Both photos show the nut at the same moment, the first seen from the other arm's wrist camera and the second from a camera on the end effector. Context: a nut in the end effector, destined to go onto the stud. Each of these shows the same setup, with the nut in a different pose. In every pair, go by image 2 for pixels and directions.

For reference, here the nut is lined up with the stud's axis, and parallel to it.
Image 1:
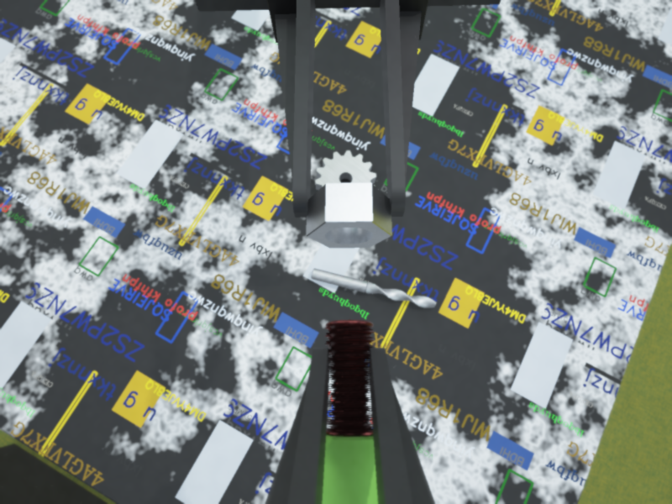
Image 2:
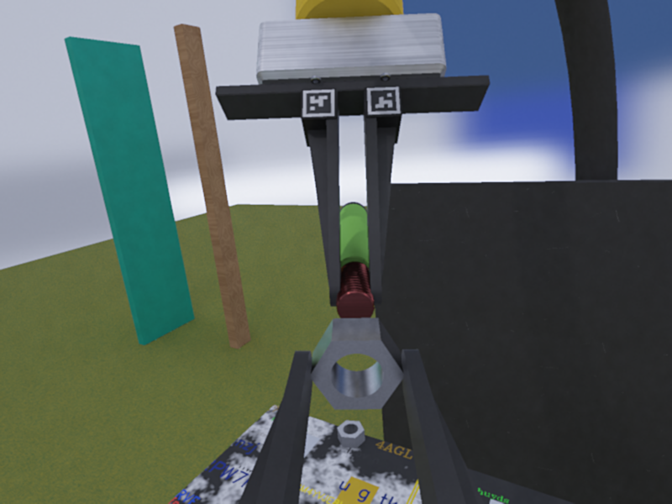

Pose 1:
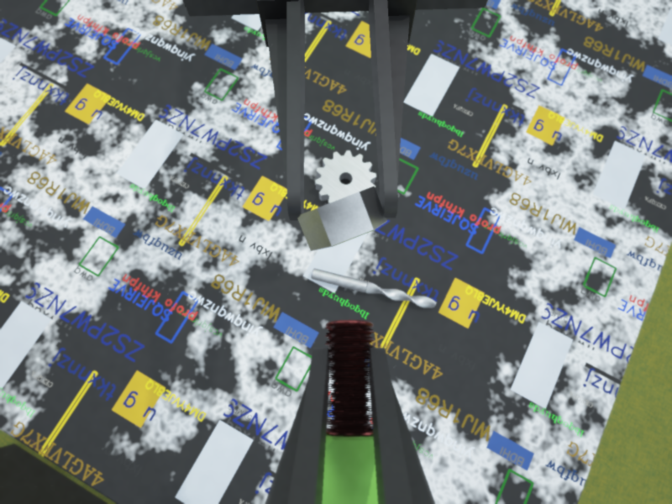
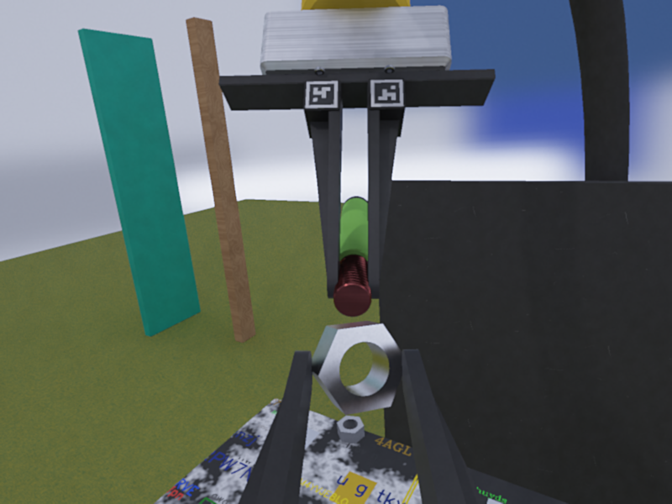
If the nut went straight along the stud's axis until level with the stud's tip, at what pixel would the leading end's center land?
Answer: [352, 313]

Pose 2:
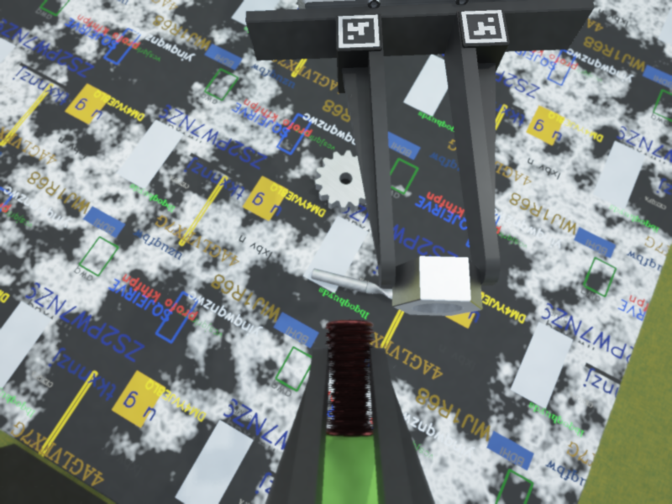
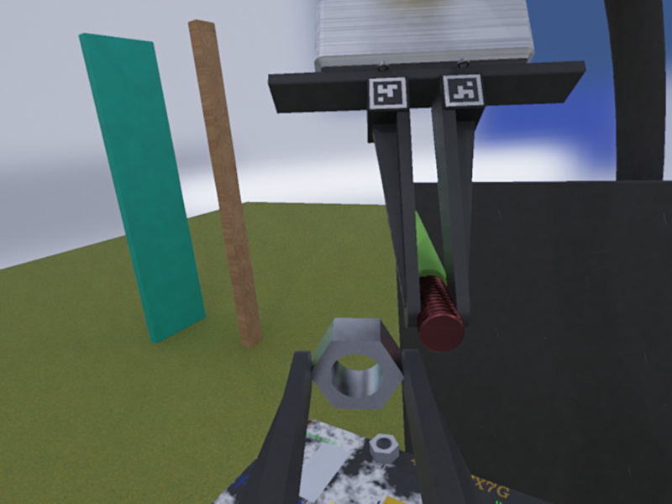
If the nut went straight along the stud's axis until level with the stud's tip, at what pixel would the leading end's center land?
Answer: [358, 341]
